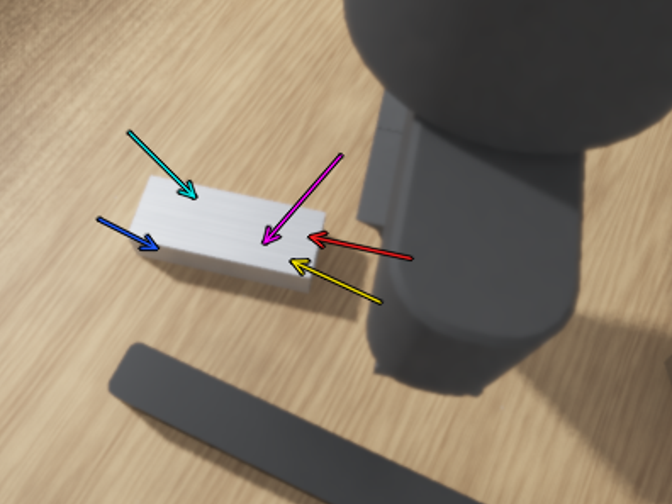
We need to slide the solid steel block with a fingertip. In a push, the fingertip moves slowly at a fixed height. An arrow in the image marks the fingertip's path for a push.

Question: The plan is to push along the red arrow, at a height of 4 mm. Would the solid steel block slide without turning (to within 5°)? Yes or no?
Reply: Yes
